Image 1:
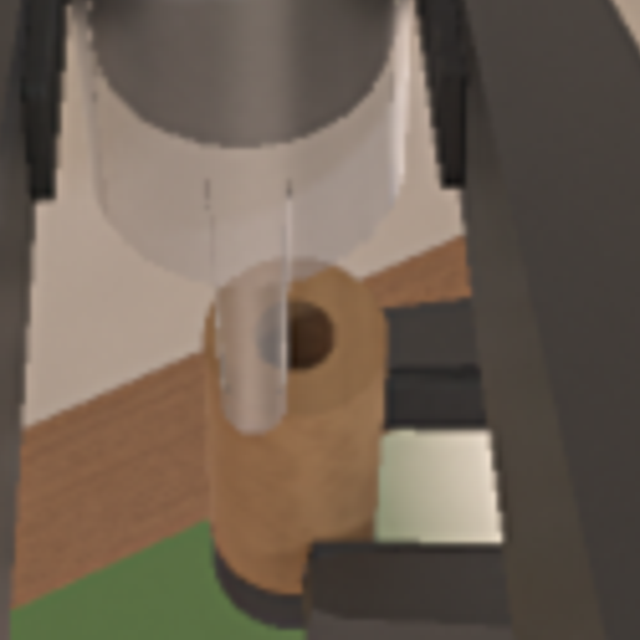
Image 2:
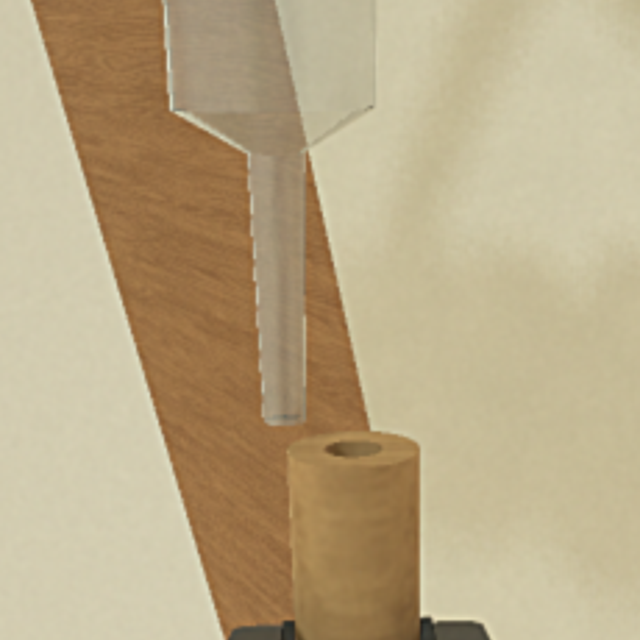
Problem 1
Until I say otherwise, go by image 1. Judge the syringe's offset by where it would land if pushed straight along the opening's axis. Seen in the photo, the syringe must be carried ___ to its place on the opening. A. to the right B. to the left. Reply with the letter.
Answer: A
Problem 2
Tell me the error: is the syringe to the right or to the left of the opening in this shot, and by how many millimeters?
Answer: To the left, 2 millimeters
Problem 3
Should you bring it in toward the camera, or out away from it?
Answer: Out away from it
